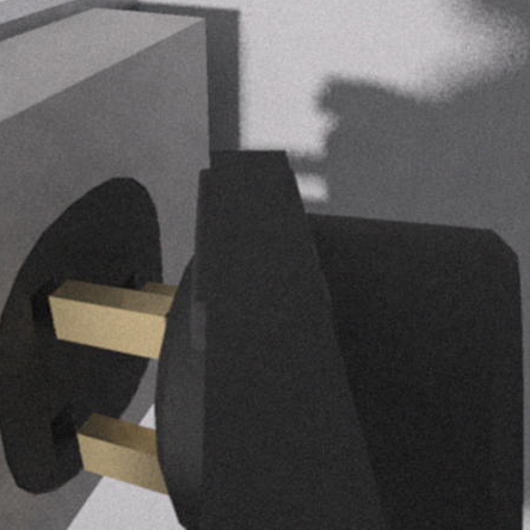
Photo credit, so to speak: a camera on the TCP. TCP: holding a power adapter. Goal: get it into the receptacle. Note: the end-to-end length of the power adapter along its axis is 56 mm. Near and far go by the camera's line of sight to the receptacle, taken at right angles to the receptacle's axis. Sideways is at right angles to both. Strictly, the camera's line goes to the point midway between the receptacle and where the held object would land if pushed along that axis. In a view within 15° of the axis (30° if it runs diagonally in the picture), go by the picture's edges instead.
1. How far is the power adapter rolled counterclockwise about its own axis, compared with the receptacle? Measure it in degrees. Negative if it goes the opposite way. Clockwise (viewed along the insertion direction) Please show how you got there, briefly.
Across its tip, its midline runs from (95, 251) to (124, 410)
Matched to the receptacle, that would run from (92, 254) to (126, 406)
So it's rolled about 3° clockwise
Answer: -3
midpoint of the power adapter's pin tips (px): (110, 334)
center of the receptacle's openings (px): (95, 327)
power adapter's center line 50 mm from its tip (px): (463, 404)
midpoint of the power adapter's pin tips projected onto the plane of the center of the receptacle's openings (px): (96, 329)
